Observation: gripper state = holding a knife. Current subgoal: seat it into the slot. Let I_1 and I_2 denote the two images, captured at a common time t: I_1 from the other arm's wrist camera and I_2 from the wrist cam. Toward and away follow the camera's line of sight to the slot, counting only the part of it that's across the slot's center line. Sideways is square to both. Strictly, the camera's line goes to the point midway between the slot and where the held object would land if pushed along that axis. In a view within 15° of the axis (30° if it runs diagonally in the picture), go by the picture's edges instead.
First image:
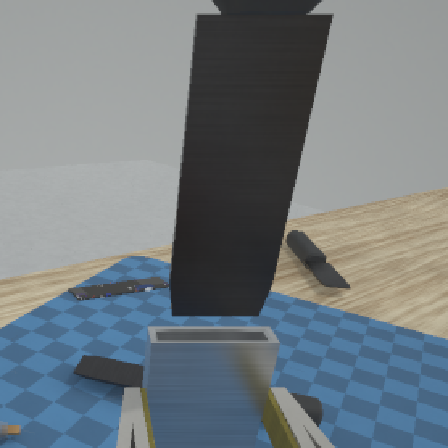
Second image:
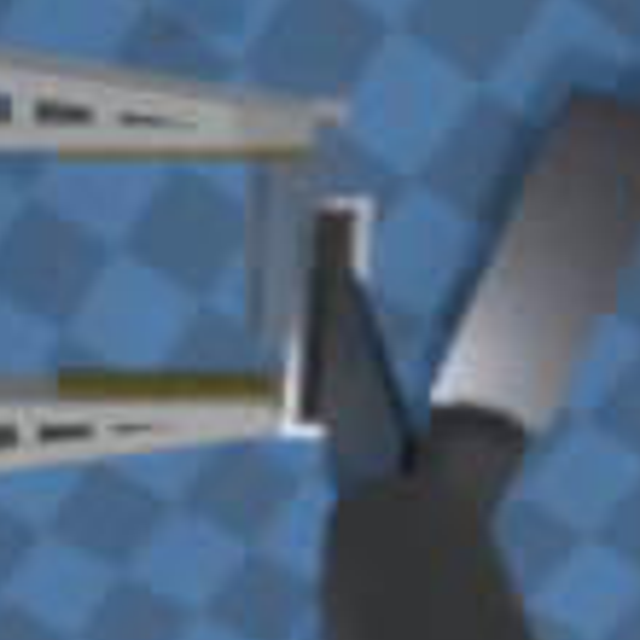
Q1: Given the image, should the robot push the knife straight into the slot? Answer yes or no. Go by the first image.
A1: Yes. It's lined up and straight, so guide it straight in.
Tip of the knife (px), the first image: (215, 315)
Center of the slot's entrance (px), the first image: (212, 334)
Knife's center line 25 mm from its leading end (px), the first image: (233, 201)
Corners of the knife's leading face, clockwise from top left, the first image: (171, 315), (257, 315), (258, 316), (172, 316)
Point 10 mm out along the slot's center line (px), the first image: (218, 294)
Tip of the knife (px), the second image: (330, 336)
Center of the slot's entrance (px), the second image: (325, 321)
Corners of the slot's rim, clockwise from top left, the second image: (314, 213), (354, 213), (336, 422), (298, 422)
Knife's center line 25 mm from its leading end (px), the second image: (356, 421)
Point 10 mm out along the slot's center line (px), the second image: (335, 352)
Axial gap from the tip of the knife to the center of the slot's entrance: 4.7 mm
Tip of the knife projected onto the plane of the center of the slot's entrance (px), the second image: (325, 321)
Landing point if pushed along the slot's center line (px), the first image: (212, 334)
